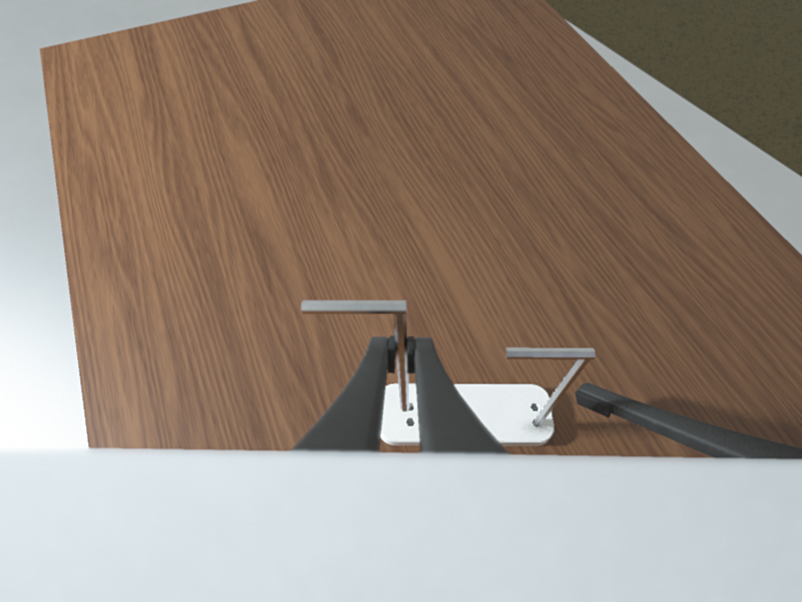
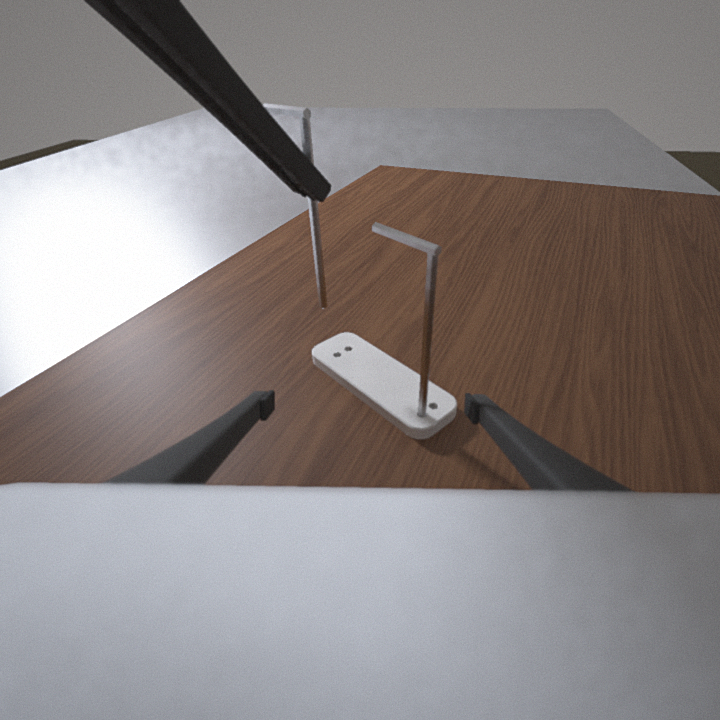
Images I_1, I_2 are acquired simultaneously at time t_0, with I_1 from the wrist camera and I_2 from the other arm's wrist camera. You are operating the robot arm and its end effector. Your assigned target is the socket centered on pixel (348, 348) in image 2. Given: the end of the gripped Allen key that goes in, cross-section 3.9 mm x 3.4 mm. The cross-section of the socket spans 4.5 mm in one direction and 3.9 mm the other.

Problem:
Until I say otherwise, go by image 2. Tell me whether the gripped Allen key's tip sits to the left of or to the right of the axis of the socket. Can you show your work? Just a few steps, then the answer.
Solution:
Tip at [323, 306], socket at [348, 348]
Gap along the axis ≈ 28.5 mm
Pushed straight in, it lands at [328, 354]
Its miss has a component of 20.3 px to the left
Scale that way ≈ 1.93 px/mm
Offset = 20.3 / 1.93 = 10.5 mm
=> Left
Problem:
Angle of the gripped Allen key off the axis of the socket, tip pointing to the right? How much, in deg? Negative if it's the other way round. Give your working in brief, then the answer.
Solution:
Tip at [323, 306]
50 mm back along its center line: [312, 197]
If it were straight, that would be at [312, 199]
The difference has a component of 0.5 px to the right
At about 2.48 px/mm, that's 0.5 / 2.48 = 0.2 mm
Its tail end leans asin(0.2 / 50) = 0° that way
=> 0
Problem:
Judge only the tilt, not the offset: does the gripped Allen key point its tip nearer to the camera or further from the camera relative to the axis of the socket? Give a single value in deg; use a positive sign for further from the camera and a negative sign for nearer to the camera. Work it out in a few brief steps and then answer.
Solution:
Tip at [323, 306]
50 mm back along its center line: [312, 197]
If it were straight, that would be at [312, 199]
The difference has a component of 1.6 px further from the camera
At about 0.77 px/mm, that's 1.6 / 0.77 = 2.1 mm
Its tail end leans asin(2.1 / 50) = 2° that way, so its tip points nearer to the camera
=> -2
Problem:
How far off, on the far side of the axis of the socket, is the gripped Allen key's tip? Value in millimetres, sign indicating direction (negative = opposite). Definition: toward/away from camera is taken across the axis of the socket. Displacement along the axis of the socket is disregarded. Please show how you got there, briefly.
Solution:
Image 2: tip at [323, 306], socket at [348, 348]
Image 1: tip at [404, 408], socket at [410, 406]
Let g be the gap along the axis, d the offset away from image 2's camera, and s the offset to the right in image 2
s ≈ -10.5 mm
In image 2 it looks 20.7 mm out along the axis: 0.81 g + 0.59 d + 0.02 s = 20.7
In image 1 it looks -2.4 mm across the axis (right is positive): -0.85 d + 0.53 s = -2.4
Solving: g = 28.5 mm, d = -3.7 mm
=> -3.7
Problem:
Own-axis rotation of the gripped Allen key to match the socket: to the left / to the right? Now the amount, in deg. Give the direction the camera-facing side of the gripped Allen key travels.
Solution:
Hard to tell from this view: probably between 24° left and 5° right. A closer look or another angle would help.
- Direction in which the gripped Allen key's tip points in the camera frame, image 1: [0.03, 0.54, 0.84]
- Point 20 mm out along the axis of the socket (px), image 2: [346, 316]
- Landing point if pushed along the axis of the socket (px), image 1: [404, 428]
